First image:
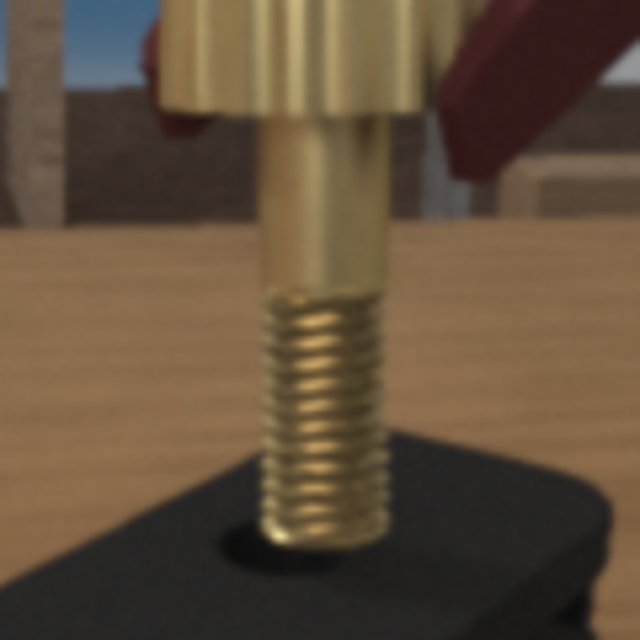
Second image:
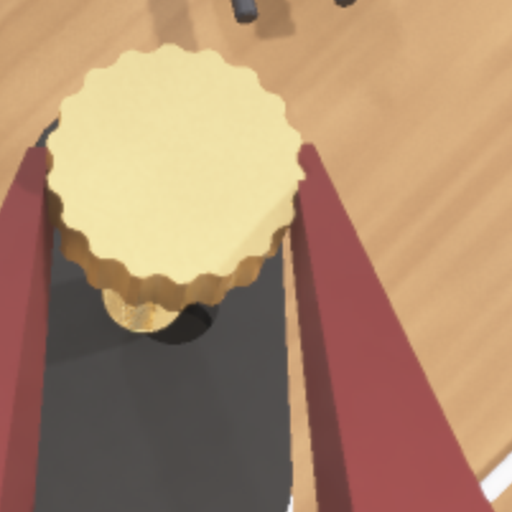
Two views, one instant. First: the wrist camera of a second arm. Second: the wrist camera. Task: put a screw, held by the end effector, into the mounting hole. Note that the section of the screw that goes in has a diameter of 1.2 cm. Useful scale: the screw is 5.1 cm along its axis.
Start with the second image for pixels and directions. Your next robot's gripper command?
Tilt the screw's upper end 5 degrees to the left and 4 degrees further from the camera, pivoting on its bottom. Move the screw 4.4 mm to the right. Then push it straight in.
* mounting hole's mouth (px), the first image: [283, 547]
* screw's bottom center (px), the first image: [324, 531]
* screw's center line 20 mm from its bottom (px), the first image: [323, 321]
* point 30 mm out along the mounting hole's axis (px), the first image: [296, 241]
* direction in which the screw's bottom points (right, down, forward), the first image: [0.02, 0.98, 0.18]
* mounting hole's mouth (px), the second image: [174, 301]
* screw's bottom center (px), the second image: [143, 294]
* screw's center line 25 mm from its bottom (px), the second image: [157, 236]
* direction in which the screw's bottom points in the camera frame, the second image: [-0.06, 0.35, 0.93]
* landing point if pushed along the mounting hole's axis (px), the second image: [143, 301]
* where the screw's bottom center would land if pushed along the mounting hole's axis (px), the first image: [322, 559]
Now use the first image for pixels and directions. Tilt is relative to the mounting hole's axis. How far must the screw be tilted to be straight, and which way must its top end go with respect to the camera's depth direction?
6 degrees, top end toward the camera
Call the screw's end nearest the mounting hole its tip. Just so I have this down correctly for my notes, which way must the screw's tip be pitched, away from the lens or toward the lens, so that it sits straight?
Away
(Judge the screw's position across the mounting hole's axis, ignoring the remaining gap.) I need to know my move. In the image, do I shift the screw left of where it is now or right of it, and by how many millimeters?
Left of it, 3.7 mm
